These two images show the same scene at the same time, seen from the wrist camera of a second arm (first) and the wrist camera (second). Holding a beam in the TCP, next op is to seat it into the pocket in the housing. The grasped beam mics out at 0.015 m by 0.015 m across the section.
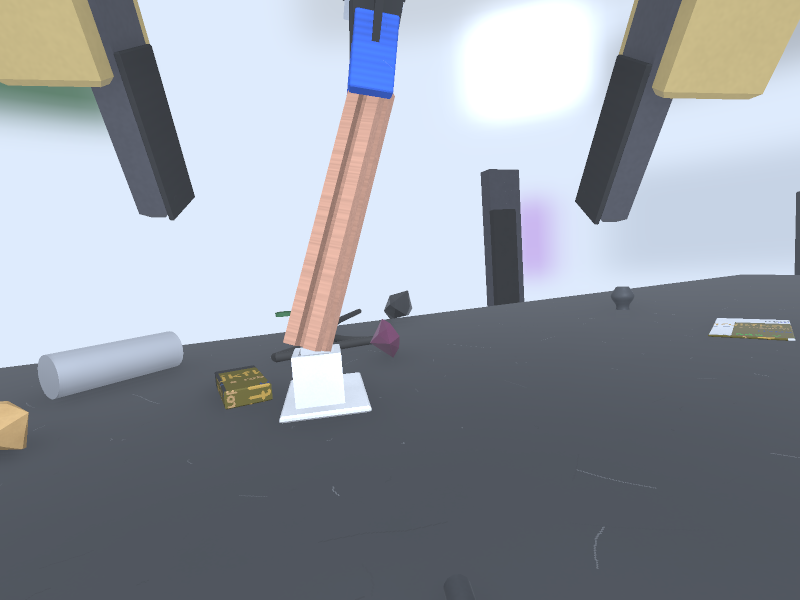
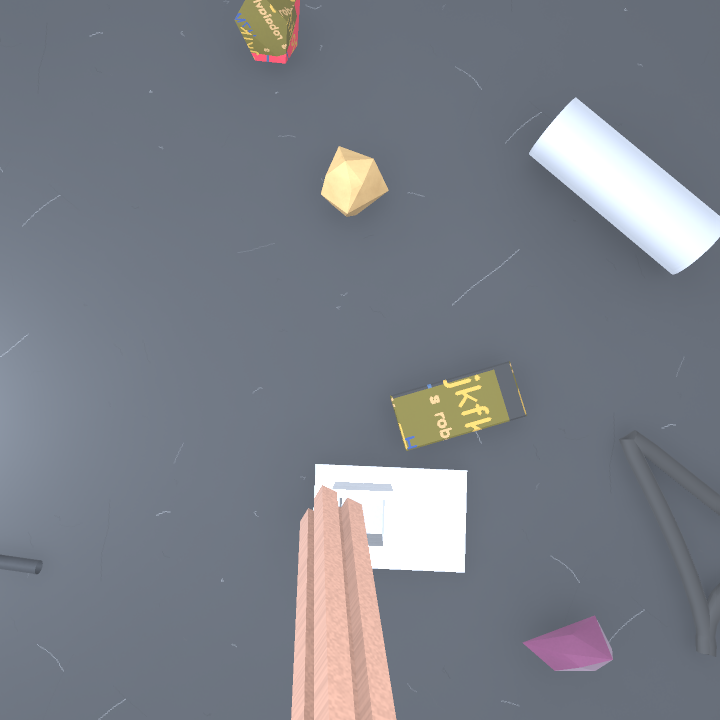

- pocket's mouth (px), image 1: (316, 350)
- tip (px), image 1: (307, 347)
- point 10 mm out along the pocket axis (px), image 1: (314, 328)
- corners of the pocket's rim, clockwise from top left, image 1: (300, 348), (333, 345), (334, 352), (298, 355)
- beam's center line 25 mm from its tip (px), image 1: (322, 289)
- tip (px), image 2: (331, 512)
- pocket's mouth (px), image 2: (361, 522)
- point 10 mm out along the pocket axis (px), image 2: (361, 527)
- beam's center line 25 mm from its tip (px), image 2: (333, 555)
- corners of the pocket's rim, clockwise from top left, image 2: (339, 498), (384, 500), (383, 546), (337, 544)
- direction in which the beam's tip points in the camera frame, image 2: [-0.07, -0.24, 0.97]
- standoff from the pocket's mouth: 4 mm
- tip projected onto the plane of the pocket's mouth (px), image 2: (331, 511)
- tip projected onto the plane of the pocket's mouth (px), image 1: (308, 355)
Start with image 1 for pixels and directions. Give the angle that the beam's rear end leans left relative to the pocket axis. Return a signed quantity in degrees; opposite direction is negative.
-19
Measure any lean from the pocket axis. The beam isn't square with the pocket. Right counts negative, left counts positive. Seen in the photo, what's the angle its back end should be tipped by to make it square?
19°
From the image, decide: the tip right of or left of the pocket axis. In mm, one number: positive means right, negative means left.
-4
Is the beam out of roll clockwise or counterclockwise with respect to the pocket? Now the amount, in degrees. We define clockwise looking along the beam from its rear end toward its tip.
27 deg clockwise
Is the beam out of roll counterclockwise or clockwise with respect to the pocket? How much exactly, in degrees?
27 deg clockwise
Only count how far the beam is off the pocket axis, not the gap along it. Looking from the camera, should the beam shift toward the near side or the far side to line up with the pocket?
Far side
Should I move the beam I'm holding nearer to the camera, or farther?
I should move it farther.
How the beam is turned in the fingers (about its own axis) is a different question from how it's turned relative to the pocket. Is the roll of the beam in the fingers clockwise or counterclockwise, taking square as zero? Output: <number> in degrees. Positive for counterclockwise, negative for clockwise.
-28
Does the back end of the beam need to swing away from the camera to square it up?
No
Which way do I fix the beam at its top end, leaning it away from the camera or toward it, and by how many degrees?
Toward the camera, 5°
